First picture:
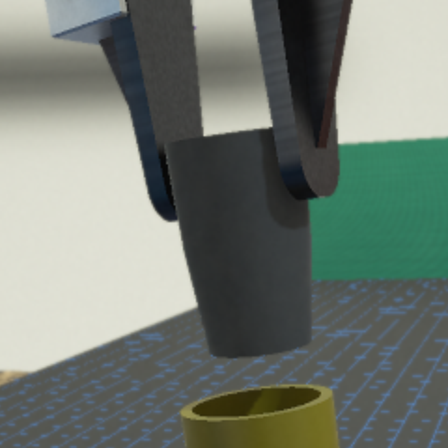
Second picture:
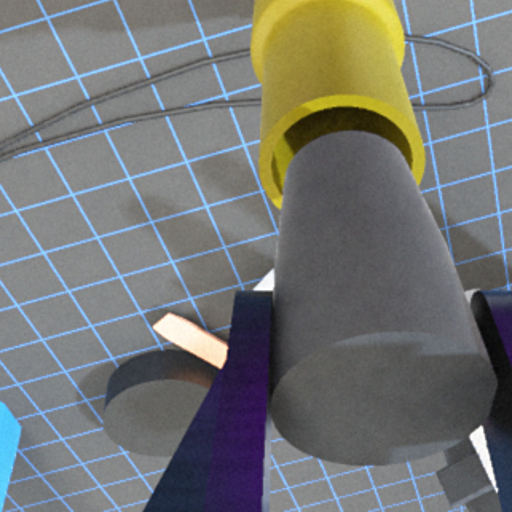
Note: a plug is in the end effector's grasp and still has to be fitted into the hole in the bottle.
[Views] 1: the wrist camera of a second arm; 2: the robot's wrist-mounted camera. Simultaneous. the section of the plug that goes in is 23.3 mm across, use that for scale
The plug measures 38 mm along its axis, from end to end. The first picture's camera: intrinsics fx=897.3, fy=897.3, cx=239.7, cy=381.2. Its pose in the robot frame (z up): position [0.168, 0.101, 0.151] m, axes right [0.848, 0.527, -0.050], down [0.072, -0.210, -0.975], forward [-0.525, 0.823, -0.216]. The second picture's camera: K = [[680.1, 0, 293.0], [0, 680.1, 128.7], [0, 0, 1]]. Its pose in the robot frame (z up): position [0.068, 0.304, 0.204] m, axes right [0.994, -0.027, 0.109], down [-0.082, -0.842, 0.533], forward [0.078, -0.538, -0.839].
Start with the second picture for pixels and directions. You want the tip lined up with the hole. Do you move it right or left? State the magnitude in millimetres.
0.4 mm left
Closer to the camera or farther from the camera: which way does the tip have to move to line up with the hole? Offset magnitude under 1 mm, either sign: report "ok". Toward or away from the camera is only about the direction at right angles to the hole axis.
Farther
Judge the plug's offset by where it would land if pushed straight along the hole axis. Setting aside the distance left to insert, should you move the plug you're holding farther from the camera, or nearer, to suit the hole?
Farther
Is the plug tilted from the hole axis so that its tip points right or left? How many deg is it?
1.3° left
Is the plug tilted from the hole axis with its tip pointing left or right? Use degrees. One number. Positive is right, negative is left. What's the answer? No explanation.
-1.3
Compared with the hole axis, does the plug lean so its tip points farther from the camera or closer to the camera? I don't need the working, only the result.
Closer
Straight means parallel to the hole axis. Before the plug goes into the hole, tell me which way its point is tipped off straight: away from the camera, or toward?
Toward
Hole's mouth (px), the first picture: (256, 401)
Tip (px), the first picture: (260, 346)
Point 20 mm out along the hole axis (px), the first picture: (241, 293)
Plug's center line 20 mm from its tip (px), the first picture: (246, 238)
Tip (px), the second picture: (346, 181)
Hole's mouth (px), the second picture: (341, 166)
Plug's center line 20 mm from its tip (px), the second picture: (363, 279)
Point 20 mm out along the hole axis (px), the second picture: (352, 248)
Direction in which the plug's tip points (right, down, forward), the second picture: [-0.04, -0.57, 0.82]
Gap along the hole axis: 9.5 mm
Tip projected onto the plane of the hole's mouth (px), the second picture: (342, 146)
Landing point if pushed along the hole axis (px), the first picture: (267, 396)
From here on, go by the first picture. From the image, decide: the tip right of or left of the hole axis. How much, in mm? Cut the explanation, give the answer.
2.2 mm right
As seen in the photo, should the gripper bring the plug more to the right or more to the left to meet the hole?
It should bring it more to the left.
